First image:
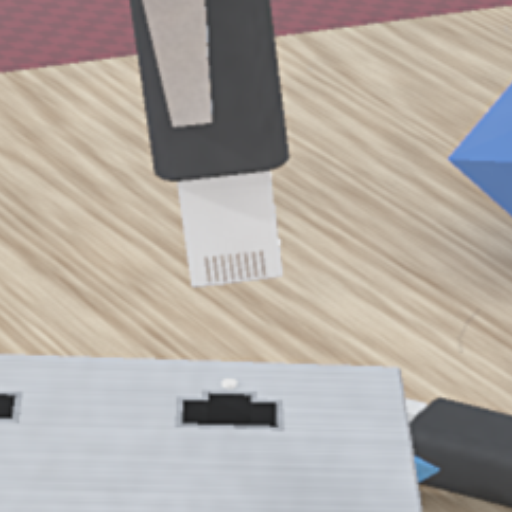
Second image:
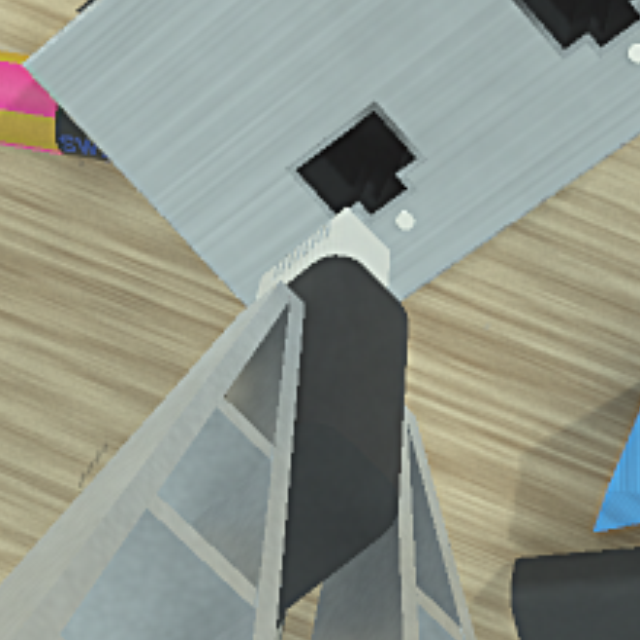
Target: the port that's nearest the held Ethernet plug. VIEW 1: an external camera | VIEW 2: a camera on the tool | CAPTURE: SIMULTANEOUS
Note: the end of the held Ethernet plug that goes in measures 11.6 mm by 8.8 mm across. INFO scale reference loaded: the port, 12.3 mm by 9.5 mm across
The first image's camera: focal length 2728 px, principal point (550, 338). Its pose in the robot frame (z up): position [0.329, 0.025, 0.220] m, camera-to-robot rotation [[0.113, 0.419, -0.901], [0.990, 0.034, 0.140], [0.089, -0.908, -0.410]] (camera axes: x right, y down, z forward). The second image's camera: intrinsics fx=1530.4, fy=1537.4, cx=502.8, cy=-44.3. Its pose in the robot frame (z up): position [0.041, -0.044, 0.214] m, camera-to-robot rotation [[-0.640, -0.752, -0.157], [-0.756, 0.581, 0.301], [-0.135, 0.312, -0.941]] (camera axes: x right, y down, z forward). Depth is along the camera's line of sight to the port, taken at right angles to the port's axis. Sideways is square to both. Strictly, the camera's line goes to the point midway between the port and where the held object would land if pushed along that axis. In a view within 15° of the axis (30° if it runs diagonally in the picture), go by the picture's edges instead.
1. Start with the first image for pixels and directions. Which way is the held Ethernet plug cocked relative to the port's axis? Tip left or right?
right
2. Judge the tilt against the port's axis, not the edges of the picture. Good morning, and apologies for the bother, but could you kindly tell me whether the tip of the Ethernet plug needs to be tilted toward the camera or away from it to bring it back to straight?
Away
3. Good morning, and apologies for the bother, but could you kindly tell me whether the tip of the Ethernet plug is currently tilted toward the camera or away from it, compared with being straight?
Toward
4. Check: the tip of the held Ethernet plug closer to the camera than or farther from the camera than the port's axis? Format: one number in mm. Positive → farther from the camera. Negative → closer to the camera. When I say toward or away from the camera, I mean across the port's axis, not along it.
2
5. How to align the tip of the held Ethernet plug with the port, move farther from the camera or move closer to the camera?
closer
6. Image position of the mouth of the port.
(229, 413)
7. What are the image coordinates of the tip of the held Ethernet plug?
(237, 274)
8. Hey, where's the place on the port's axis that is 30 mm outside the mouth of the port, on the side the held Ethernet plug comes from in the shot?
(239, 201)
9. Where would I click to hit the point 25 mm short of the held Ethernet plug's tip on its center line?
(212, 88)
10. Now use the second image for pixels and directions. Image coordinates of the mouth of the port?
(355, 164)
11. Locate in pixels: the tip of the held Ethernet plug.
(326, 263)
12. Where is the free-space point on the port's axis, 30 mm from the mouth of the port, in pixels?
(284, 303)
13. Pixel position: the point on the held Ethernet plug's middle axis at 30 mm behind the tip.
(297, 427)
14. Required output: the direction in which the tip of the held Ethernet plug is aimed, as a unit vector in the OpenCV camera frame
[-0.03, -0.26, 0.97]
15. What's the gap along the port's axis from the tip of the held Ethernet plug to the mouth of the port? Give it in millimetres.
19 mm
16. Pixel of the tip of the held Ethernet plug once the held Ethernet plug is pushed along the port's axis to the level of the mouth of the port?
(367, 179)
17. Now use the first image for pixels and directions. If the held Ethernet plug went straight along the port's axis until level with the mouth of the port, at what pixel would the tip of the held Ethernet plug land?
(231, 406)
